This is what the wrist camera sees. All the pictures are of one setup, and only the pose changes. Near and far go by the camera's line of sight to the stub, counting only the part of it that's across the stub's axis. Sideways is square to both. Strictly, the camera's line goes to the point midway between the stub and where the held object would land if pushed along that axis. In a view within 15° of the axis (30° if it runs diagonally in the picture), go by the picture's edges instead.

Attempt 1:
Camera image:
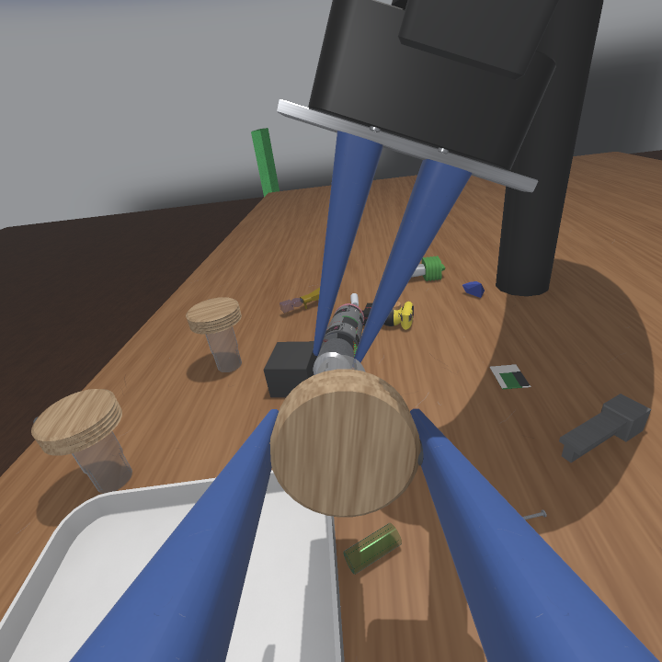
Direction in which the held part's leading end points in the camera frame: [0.01, -0.26, 0.97]
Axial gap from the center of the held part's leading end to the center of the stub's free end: 20 mm

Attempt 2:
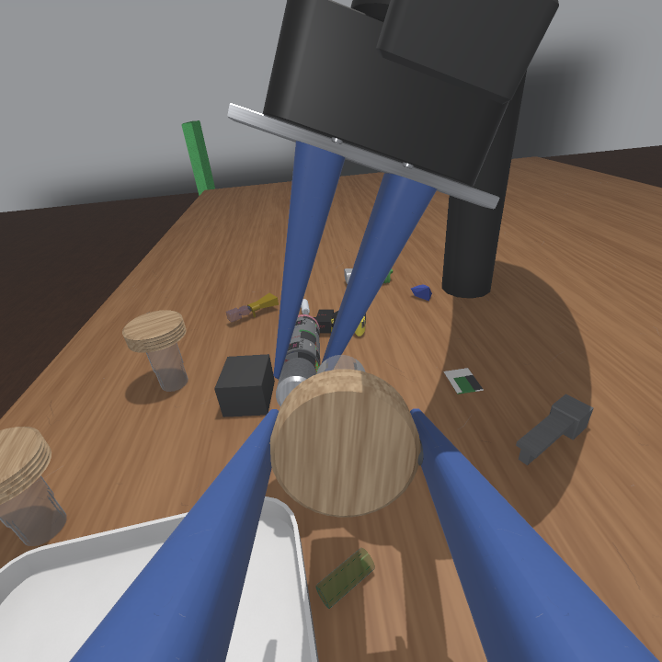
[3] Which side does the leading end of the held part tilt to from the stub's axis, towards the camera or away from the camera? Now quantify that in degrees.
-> 0°
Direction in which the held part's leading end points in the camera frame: [0.01, -0.26, 0.97]
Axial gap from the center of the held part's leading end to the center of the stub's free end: 5 mm

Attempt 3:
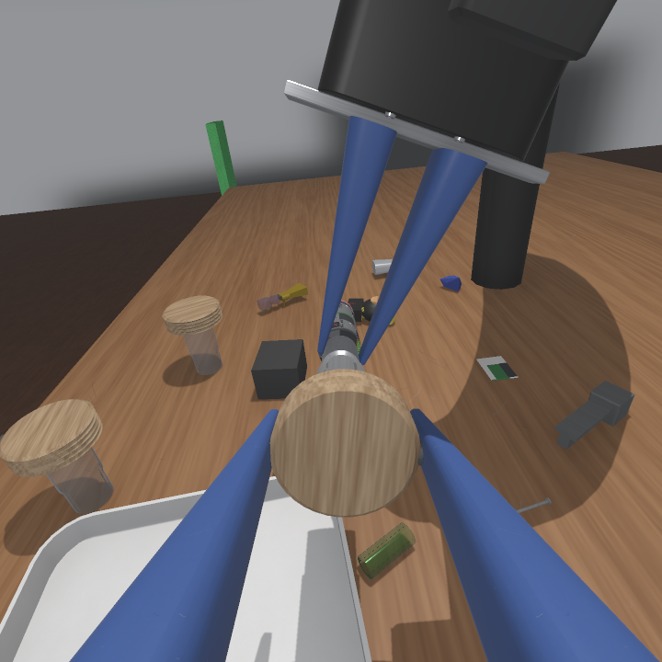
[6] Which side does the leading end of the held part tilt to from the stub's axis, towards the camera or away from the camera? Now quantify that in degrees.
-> 0°
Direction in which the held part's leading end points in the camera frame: [0.01, -0.26, 0.97]
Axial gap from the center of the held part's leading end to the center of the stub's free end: 12 mm

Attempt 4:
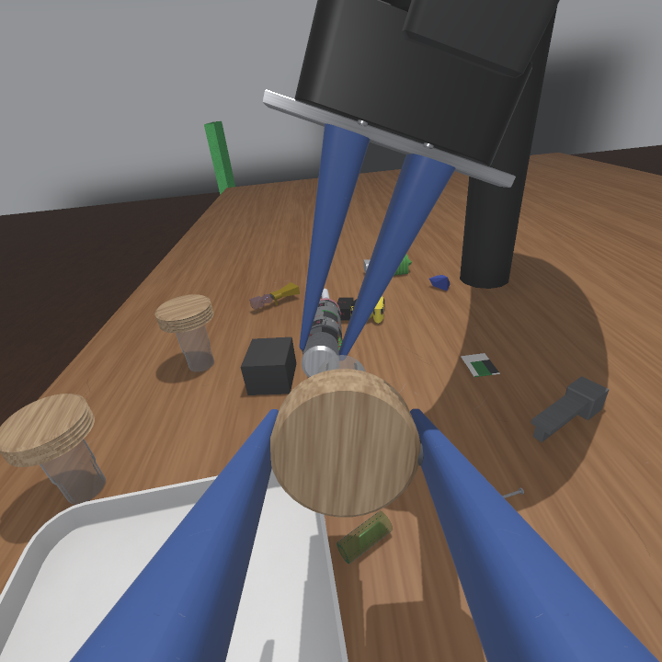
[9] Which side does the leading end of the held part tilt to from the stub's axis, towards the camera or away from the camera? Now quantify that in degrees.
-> 0°
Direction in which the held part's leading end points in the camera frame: [0.01, -0.25, 0.97]
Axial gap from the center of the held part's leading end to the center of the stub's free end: 23 mm

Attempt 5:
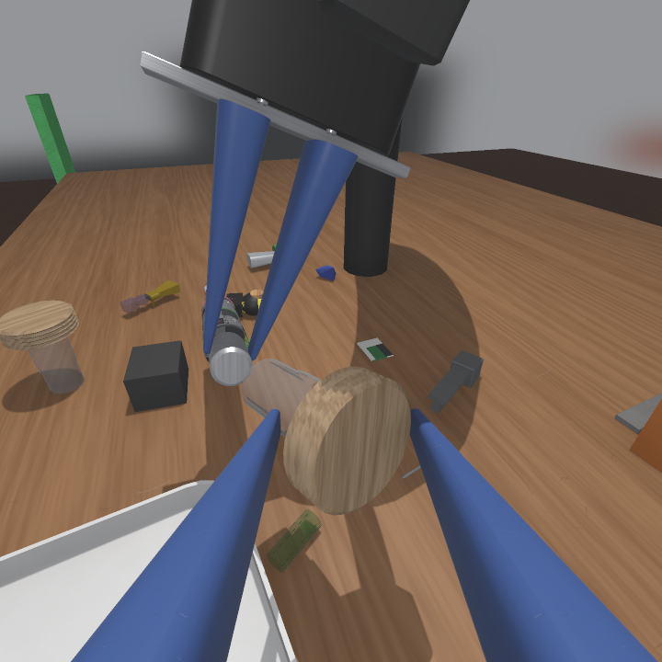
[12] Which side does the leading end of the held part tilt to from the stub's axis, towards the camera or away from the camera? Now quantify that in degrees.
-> 6° towards
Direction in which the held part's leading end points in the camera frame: [-0.64, -0.23, 0.73]
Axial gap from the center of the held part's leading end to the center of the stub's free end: 20 mm

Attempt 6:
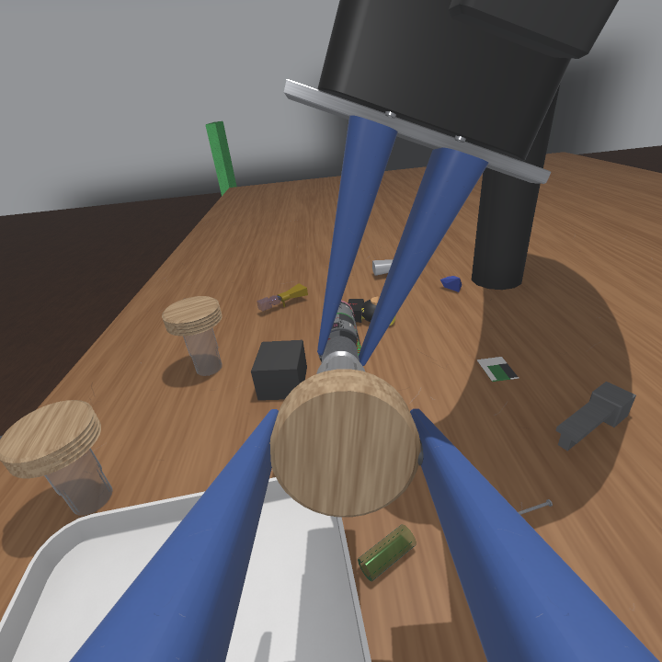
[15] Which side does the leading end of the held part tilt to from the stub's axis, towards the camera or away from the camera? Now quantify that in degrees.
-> 0°
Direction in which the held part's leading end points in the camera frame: [0.01, -0.25, 0.97]
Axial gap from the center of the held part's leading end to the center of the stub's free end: 11 mm

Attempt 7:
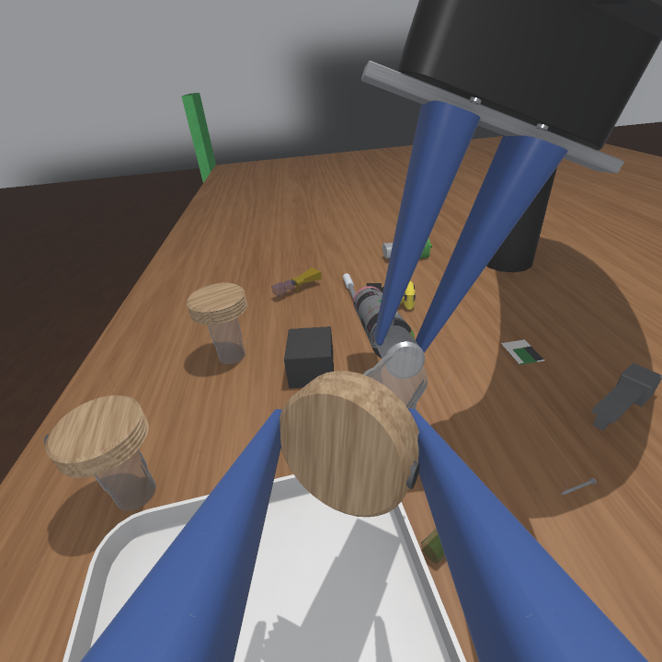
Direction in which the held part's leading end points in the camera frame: [0.48, -0.30, 0.83]
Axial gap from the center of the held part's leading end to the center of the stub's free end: 18 mm

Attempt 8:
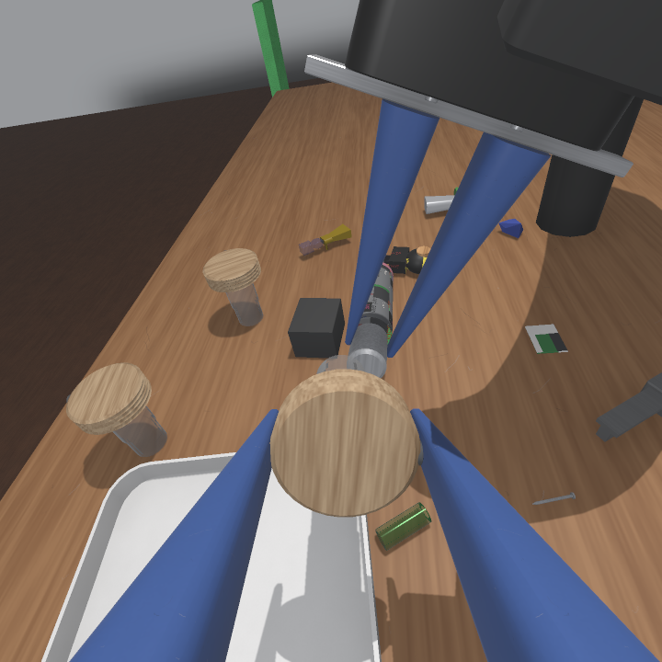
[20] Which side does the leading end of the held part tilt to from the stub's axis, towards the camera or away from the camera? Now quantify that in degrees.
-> 14° away
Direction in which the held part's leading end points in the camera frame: [0.01, -0.26, 0.97]
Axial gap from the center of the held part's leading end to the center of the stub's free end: 12 mm
